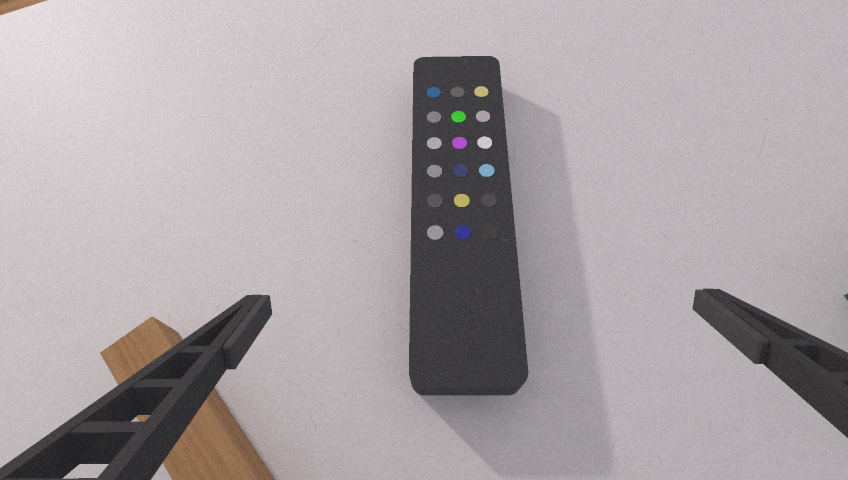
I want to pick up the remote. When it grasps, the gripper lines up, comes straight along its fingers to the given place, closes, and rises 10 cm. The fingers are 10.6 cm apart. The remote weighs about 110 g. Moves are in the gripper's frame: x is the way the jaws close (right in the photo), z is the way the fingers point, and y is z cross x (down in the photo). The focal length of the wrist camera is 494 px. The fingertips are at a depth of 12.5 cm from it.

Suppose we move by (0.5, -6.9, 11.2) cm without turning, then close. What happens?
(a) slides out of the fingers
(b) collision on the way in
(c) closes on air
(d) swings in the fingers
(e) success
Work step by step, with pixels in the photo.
Open fingertips: (345, 43) and (595, 38)
Their height above the table: 5.8 cm
Way in: clear.
Between the pads: nothing. They close 5.3 cm to the side of it.
Answer: c

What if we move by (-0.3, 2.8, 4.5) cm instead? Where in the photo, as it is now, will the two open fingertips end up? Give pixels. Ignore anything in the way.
(311, 320) and (610, 317)

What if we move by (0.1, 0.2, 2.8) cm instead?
(302, 271) and (649, 266)
